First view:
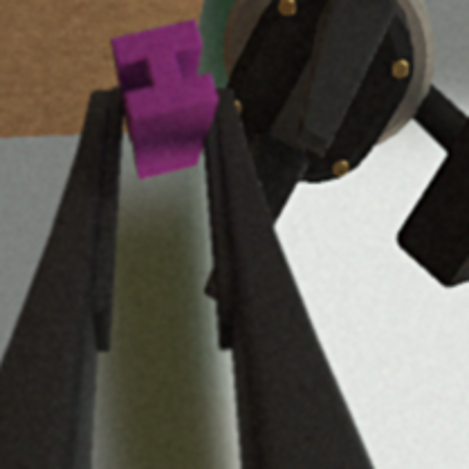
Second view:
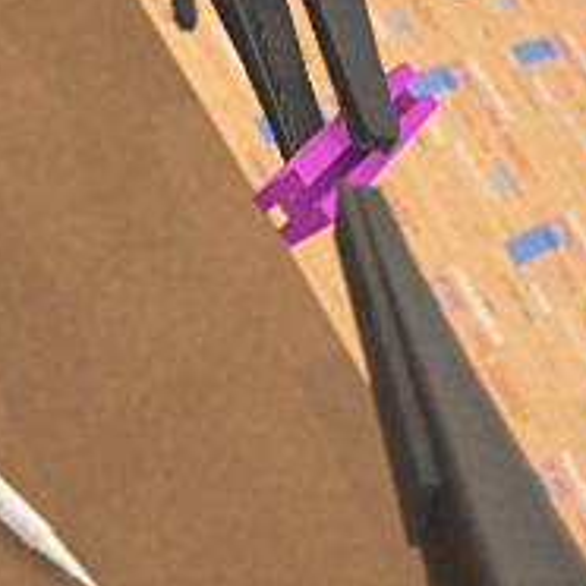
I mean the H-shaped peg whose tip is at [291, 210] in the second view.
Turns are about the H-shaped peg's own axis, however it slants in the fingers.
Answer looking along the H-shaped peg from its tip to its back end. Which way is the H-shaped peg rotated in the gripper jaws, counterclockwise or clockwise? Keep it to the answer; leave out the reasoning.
Clockwise
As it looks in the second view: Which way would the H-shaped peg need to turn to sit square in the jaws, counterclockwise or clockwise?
Counterclockwise
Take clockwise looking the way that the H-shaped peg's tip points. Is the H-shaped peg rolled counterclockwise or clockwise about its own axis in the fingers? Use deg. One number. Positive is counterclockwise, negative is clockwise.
+13
